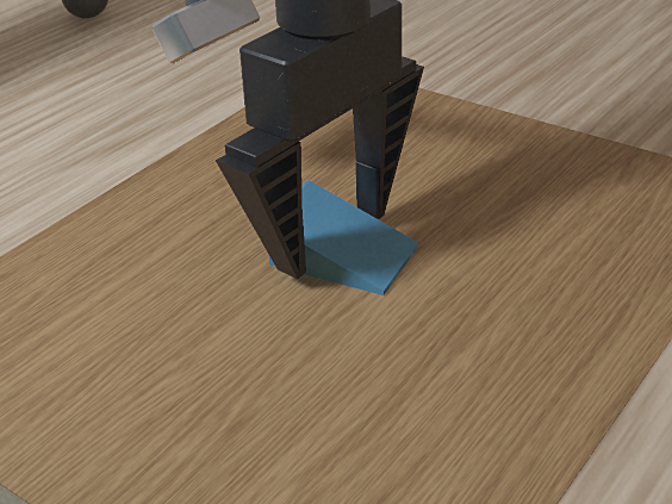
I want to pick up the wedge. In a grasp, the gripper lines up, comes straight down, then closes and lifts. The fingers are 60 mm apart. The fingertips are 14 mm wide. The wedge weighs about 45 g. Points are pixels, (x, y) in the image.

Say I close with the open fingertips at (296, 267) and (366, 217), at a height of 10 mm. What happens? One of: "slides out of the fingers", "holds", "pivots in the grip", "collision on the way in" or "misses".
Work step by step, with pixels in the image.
Way in: clear.
The fingers overlap it by 13 mm from their tips.
Width at the pads: 51 mm
Once gripped, the pads press on it about 10° from head-on.
Weight: about 45 g
Center of mass: (328, 238), 4 mm horizontally from the middle of where it's gripped
The pads can hold that.
Answer: holds
